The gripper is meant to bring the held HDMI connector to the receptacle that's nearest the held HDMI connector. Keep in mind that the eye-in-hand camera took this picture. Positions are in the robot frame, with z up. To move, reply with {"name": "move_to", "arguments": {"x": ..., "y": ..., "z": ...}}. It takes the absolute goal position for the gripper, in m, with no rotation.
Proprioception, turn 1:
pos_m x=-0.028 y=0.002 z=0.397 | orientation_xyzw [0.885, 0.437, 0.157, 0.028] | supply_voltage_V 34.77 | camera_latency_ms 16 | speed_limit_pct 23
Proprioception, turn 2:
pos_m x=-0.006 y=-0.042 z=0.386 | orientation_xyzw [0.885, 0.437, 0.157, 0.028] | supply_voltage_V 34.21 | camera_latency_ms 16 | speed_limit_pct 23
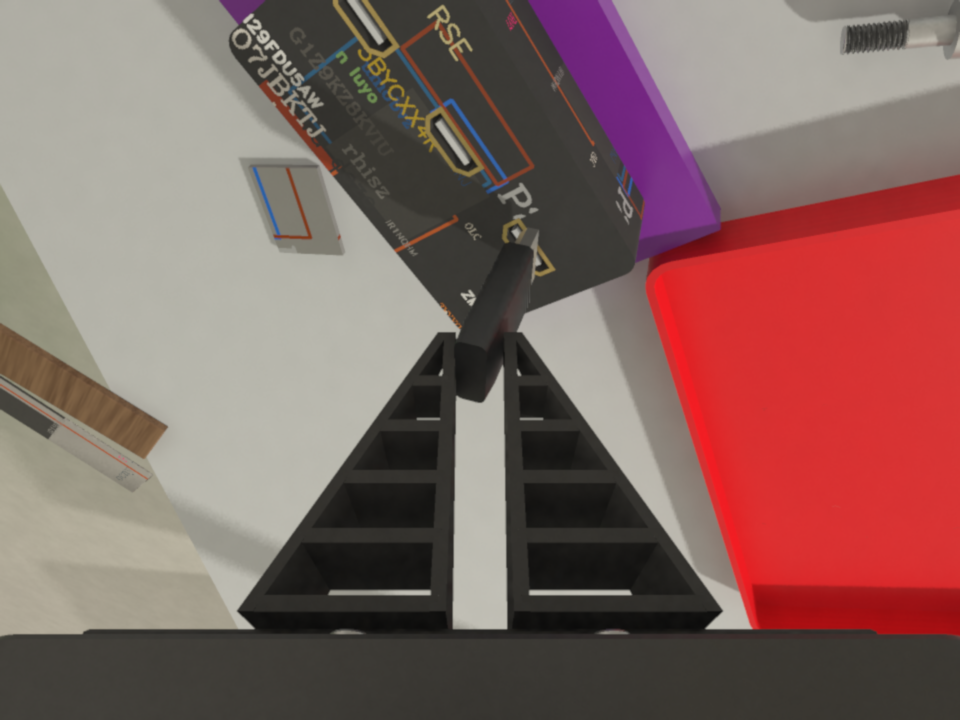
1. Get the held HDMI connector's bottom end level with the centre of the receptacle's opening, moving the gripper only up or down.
{"name": "move_to", "arguments": {"x": -0.006, "y": -0.042, "z": 0.382}}
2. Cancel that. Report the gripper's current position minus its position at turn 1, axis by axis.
x=0.022 y=-0.044 z=-0.011
